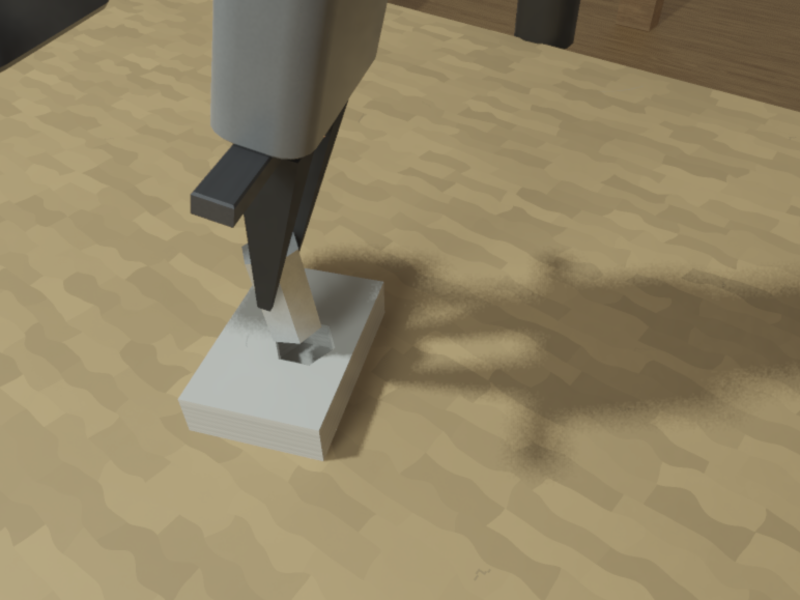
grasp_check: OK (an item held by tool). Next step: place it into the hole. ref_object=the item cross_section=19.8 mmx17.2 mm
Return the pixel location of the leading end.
(295, 325)
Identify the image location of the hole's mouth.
(304, 342)
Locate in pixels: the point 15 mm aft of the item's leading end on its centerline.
(284, 293)
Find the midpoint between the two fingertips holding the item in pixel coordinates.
(276, 289)
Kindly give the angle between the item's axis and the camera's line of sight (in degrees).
49°
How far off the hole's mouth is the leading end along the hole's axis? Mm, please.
8.0 mm
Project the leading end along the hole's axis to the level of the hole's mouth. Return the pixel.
(297, 340)
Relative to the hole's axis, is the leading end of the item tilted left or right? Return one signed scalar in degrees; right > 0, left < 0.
+7
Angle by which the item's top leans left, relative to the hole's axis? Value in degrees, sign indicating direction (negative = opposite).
+7
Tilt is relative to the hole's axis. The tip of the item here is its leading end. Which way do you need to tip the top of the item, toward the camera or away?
toward
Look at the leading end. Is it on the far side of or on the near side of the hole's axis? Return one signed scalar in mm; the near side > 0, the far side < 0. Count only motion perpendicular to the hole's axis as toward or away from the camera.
-1.3
